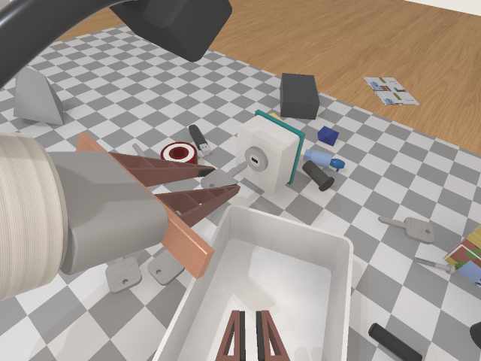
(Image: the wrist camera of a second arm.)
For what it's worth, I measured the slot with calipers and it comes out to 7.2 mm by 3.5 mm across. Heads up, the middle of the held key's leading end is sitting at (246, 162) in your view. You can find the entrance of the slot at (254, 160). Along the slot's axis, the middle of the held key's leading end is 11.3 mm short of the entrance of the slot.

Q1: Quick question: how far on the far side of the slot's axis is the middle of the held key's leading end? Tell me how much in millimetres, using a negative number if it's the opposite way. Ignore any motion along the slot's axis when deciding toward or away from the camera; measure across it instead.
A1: -4.0
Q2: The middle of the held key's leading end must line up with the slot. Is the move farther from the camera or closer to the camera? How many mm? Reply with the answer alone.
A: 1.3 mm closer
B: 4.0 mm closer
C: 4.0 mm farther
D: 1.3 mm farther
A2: C
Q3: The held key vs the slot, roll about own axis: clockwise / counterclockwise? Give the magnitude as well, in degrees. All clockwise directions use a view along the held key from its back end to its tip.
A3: Hard to tell from this view: somewhere between 34° clockwise and 20° counterclockwise. I'd look again from closer, or from another side.
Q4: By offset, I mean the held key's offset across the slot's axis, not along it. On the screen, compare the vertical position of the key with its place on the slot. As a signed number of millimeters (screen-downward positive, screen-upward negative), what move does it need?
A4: +2.6 mm
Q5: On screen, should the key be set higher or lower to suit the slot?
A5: lower
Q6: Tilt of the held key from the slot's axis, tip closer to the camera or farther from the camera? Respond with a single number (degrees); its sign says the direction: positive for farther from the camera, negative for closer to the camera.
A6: -1
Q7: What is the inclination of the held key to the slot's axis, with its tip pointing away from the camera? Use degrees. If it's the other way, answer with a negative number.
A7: -1
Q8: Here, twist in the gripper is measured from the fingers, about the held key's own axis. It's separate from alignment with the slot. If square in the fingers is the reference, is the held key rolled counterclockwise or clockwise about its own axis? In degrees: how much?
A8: Unclear from this view: somewhere between 19° clockwise and 35° counterclockwise. A closer look or another angle would help.
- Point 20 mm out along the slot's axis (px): (239, 171)
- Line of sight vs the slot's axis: 53°
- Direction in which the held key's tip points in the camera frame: [0.68, -0.51, 0.52]
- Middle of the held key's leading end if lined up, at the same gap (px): (246, 166)
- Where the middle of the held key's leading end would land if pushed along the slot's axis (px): (255, 156)
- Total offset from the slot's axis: 4.8 mm
